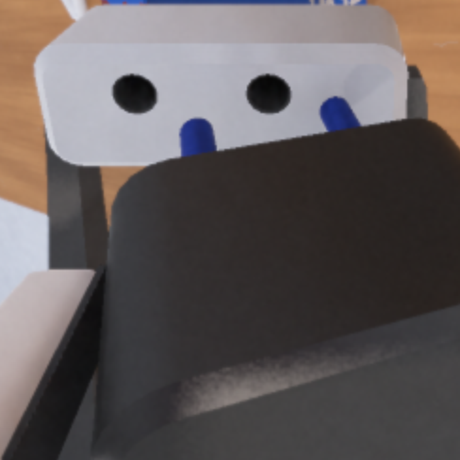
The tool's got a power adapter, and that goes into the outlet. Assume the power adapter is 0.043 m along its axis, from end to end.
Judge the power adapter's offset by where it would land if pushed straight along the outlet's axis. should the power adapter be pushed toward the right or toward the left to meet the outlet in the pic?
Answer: toward the left
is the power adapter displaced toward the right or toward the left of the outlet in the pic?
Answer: toward the right
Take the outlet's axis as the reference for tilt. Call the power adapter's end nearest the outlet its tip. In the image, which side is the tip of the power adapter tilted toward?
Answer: Left
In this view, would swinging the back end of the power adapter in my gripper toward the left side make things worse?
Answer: No
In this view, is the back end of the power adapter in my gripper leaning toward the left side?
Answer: No
